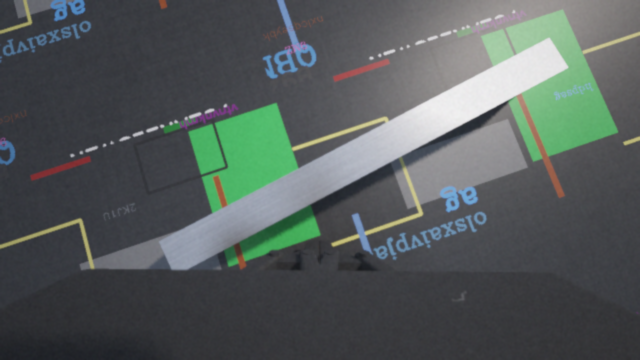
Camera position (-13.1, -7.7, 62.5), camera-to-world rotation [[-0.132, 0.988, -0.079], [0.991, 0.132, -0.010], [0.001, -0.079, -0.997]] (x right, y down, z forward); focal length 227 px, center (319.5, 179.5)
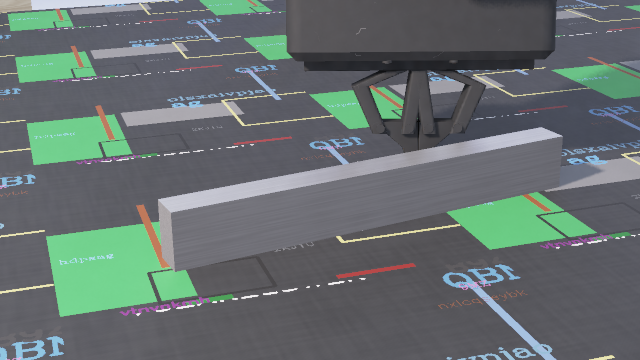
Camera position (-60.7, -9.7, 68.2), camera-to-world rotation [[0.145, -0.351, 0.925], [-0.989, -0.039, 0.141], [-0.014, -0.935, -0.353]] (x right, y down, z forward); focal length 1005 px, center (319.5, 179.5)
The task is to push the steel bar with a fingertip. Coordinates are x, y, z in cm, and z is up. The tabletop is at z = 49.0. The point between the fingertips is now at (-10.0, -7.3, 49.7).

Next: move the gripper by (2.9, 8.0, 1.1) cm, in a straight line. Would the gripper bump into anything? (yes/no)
no

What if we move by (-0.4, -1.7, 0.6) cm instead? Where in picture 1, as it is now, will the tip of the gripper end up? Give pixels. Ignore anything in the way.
(287, 245)

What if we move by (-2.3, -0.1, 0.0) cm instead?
(322, 212)

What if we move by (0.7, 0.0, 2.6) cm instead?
(317, 285)
